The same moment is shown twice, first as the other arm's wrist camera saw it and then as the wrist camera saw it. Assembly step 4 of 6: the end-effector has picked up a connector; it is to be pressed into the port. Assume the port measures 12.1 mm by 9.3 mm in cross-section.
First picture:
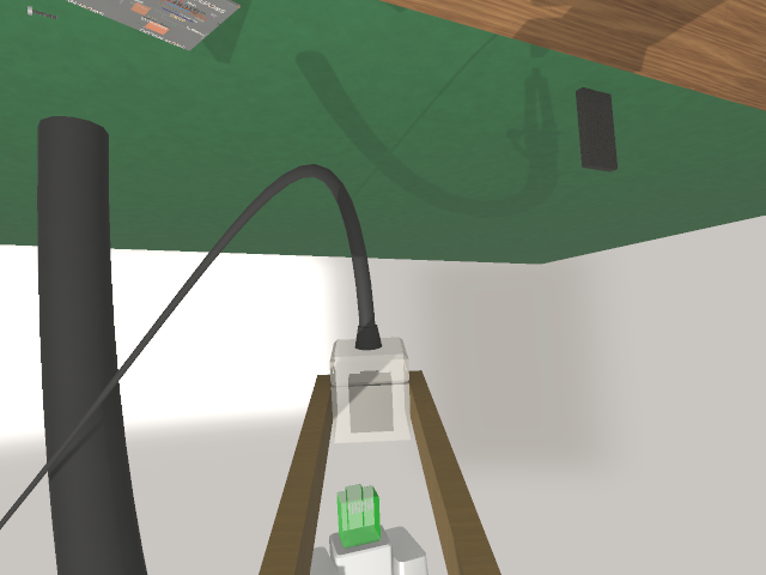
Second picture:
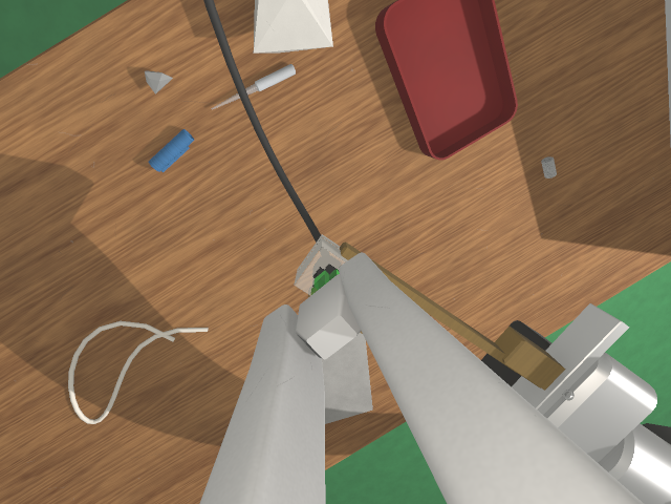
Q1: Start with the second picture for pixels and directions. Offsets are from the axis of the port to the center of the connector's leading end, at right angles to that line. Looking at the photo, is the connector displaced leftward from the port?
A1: No

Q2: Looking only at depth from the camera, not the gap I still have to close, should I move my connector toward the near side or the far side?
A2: Toward the far side.

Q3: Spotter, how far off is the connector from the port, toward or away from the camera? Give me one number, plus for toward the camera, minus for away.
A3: +5.9 mm

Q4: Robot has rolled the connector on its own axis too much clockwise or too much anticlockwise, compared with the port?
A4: clockwise

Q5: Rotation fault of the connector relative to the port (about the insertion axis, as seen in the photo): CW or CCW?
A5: CW
